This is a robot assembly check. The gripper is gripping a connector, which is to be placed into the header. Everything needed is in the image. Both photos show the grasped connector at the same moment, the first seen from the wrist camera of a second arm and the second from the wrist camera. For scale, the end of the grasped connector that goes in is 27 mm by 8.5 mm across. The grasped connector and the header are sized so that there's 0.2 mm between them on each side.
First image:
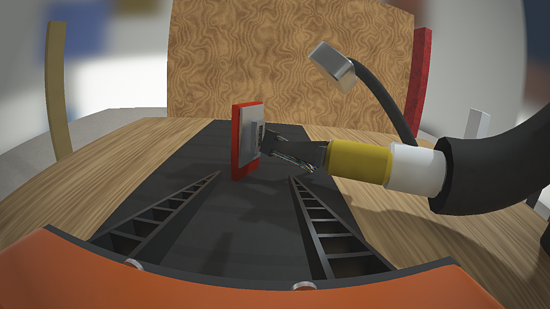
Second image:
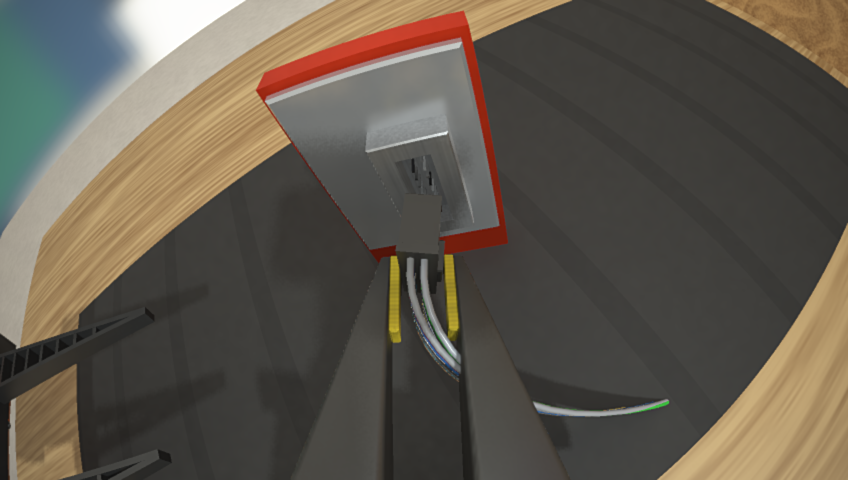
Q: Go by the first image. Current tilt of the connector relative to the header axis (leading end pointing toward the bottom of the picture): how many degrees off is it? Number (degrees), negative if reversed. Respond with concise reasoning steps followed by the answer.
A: Leading end at (264, 140)
10 mm back along its center line: (271, 143)
If it were straight, that would be at (272, 142)
The difference has a component of 1.3 px toward the bottom of the picture
At about 0.87 px/mm, that's 1.3 / 0.87 = 1.5 mm
Its back end leans asin(1.5 / 10) = 9° that way, so its leading end points toward the top of the picture
=> -9
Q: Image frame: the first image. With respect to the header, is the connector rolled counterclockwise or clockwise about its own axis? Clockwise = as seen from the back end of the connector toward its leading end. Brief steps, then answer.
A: Across its leading end, its midline runs from (260, 151) to (267, 129)
Matched to the header, that would run from (262, 150) to (266, 129)
So it's rolled about 14° clockwise
=> clockwise
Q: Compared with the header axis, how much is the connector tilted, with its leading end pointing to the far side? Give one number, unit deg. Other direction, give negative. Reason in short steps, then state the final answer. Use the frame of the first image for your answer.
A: If it were straight, the connector would be seen about 64° from end-on
It's seen about 57° from end-on
Its back end leans 64 - 57 = 7° to the near side, so its leading end points to the far side
=> 7
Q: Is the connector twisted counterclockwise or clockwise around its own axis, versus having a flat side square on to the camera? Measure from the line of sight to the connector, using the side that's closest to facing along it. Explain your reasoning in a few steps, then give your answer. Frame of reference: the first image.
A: Across its leading end, its midline runs from (260, 151) to (267, 129)
Square to the camera, that would run from (259, 150) to (269, 129)
So it's rolled about 10° counterclockwise
=> counterclockwise
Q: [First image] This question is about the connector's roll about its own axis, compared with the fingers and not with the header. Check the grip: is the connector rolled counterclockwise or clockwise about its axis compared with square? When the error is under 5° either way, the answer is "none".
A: none
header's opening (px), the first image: (260, 136)
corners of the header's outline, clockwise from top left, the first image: (259, 126), (262, 124), (261, 146), (257, 148)
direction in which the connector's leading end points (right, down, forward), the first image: [-0.80, -0.38, 0.46]
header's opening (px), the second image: (426, 193)
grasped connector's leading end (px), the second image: (424, 221)
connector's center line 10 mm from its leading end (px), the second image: (420, 256)
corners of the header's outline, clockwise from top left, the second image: (394, 162), (430, 154), (453, 219), (423, 225)
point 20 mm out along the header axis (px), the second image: (430, 259)
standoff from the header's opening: 6.7 mm
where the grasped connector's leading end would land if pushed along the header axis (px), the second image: (423, 201)
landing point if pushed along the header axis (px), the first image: (259, 139)
